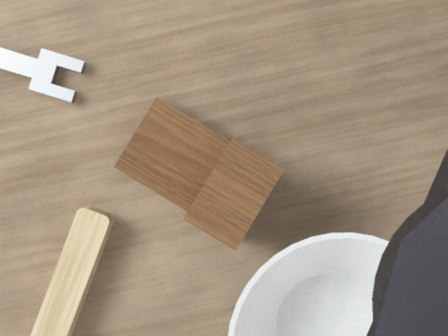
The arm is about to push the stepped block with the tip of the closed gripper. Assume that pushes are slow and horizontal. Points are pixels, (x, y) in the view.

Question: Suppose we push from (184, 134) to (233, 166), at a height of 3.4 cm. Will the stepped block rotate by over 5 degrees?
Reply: Yes.
